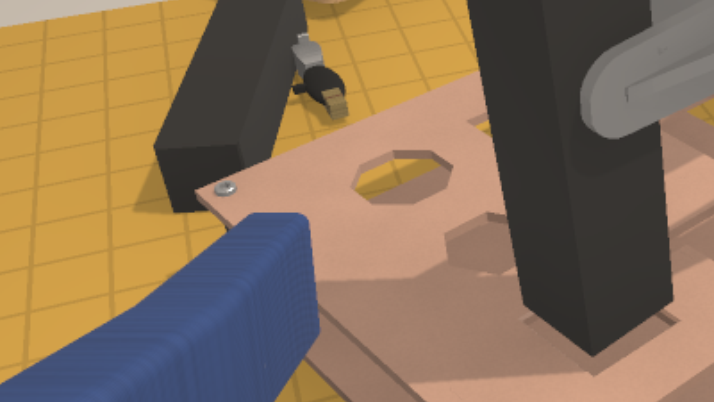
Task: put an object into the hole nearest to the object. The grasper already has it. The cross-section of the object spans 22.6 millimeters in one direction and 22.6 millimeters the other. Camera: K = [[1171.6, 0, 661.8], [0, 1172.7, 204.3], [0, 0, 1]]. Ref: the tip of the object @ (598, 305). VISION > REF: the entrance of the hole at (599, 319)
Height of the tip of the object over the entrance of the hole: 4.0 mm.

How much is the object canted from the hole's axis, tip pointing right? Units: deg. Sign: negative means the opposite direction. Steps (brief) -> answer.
Tip at (598, 305)
50 mm back along its center line: (572, 107)
If it were straight, that would be at (588, 101)
The difference has a component of 16.5 px left
At about 5.4 px/mm, that's 16.5 / 5.4 = 3.1 mm
Its upper end leans asin(3.1 / 50) = 4° that way, so its tip points right
Final answer: 4
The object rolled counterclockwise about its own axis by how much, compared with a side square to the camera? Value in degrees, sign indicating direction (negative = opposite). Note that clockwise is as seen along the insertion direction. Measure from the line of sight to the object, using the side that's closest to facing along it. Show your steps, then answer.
Across its tip, its midline runs from (560, 331) to (635, 280)
Square to the camera, that would run from (548, 312) to (648, 298)
So it's rolled about 36° counterclockwise
Final answer: 36
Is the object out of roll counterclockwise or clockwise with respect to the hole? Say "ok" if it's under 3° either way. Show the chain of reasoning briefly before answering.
Across its tip, its midline runs from (560, 331) to (635, 280)
Matched to the hole, that would run from (560, 331) to (635, 280)
So it's rolled about 0°
Final answer: ok
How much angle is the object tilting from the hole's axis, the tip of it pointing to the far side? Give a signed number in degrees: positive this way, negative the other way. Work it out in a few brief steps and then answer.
If it were straight, the object would be seen about 49° from end-on
It's seen about 47° from end-on
Its upper end leans 49 - 47 = 2° to the near side, so its tip points to the far side
Final answer: 2
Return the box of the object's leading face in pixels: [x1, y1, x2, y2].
[528, 258, 669, 356]
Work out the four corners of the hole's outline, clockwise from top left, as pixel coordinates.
(521, 318), (604, 270), (676, 320), (593, 374)
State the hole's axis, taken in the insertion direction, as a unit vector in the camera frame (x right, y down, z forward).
[0.01, 0.81, 0.59]
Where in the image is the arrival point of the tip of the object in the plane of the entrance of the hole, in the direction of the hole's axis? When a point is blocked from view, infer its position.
(599, 319)
